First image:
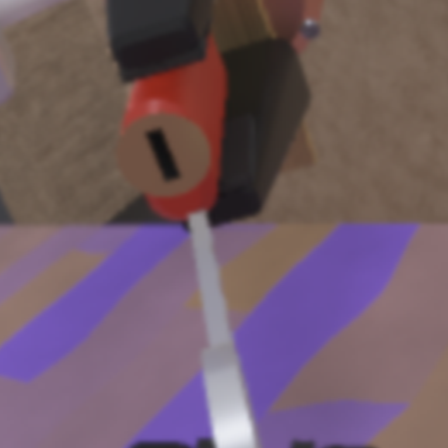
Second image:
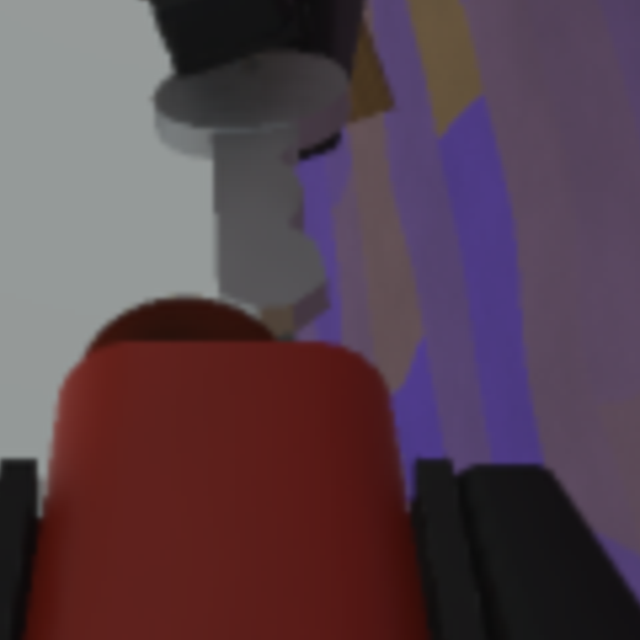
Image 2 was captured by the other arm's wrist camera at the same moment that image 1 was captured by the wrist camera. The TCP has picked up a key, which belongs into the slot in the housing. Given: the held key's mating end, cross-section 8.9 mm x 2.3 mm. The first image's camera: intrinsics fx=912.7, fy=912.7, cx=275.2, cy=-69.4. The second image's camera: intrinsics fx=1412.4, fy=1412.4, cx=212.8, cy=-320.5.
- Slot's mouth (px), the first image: (163, 155)
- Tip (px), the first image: (201, 229)
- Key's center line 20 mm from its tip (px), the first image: (217, 313)
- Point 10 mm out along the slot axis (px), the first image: (156, 190)
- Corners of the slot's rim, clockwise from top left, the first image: (144, 132), (161, 127), (182, 177), (165, 182)
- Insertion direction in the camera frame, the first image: [-0.01, -0.29, 0.96]
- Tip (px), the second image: (277, 320)
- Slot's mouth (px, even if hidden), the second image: (185, 388)
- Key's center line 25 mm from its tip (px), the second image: (260, 178)
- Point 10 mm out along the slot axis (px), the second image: (188, 288)
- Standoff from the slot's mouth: 12.2 mm
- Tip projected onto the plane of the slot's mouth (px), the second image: (284, 445)
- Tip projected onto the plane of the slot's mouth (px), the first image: (206, 182)
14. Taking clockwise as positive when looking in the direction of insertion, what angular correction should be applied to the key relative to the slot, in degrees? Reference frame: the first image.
-6°
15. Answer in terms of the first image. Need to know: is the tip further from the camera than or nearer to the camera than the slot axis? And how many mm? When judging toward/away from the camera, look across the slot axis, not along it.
3.9 mm further
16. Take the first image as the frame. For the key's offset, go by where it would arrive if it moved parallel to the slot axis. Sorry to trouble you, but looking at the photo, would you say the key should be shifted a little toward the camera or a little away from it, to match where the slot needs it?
toward
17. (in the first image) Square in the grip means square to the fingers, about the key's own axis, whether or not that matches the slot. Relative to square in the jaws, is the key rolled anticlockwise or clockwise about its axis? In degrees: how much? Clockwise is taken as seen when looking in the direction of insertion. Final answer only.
14° anticlockwise
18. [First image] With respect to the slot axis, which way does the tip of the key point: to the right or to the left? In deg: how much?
9° left
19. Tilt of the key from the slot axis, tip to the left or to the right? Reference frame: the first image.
Left
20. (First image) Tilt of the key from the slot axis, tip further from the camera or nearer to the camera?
Further
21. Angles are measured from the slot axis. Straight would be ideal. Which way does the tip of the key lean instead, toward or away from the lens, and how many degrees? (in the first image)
Away from the lens, 6°
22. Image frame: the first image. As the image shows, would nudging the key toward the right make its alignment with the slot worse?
Yes
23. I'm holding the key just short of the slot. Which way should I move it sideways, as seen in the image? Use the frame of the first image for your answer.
Left.
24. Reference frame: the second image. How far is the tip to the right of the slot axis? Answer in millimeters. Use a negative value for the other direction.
6.8
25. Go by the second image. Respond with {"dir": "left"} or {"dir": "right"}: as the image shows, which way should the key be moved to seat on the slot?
{"dir": "left"}
